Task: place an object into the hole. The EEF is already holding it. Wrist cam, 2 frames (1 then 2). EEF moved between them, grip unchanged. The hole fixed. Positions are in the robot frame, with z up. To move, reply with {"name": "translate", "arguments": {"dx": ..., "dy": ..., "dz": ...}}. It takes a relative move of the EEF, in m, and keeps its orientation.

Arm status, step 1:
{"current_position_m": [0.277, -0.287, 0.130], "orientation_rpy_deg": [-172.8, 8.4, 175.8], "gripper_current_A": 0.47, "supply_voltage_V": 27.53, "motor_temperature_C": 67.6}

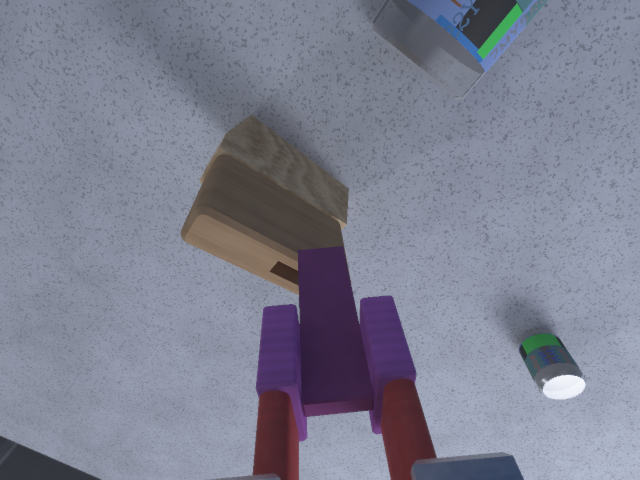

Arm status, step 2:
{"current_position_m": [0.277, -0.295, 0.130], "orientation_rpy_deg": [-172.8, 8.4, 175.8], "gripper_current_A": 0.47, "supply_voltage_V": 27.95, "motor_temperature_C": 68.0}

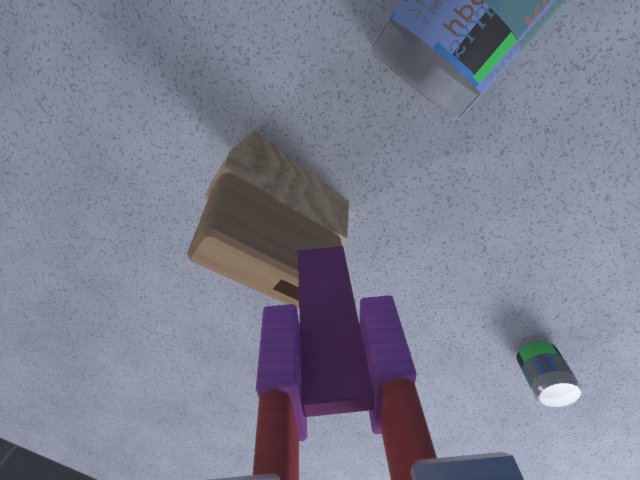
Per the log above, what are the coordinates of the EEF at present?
[0.277, -0.295, 0.130]
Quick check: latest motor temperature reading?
68.0 C
